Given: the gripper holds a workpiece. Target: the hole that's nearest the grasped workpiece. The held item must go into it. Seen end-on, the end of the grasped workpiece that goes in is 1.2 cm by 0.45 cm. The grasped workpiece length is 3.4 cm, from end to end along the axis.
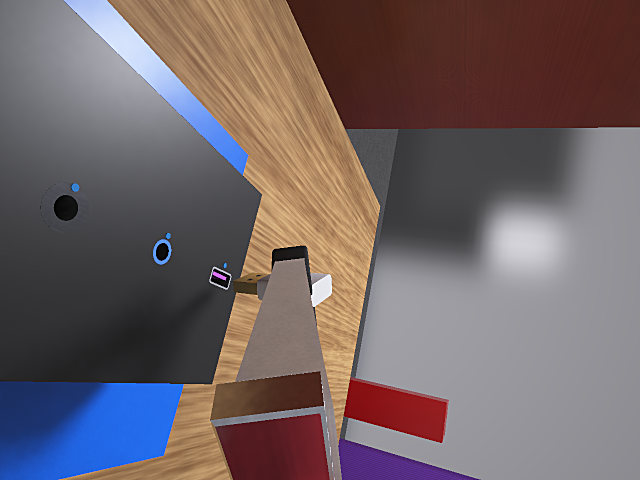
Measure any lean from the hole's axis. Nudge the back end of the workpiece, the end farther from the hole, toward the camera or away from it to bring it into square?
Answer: Away from it

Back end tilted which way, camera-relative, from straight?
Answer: Toward the camera.

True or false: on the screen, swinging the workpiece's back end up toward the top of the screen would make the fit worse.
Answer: True

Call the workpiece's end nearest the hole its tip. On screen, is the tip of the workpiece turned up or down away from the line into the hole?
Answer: down

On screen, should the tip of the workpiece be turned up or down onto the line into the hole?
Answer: up

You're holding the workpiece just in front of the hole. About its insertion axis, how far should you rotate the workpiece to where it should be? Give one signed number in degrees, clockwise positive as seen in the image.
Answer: +31°

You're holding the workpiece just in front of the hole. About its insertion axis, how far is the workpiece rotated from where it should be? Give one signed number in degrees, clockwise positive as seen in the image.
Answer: -31°

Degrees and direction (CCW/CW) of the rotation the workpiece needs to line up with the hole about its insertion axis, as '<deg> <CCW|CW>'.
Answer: 31 CW

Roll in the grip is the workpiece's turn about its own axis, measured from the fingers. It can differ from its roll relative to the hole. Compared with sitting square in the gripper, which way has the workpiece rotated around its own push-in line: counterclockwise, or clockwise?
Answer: It has rotated clockwise, by 16 degrees.

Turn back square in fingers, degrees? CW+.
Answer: -16°
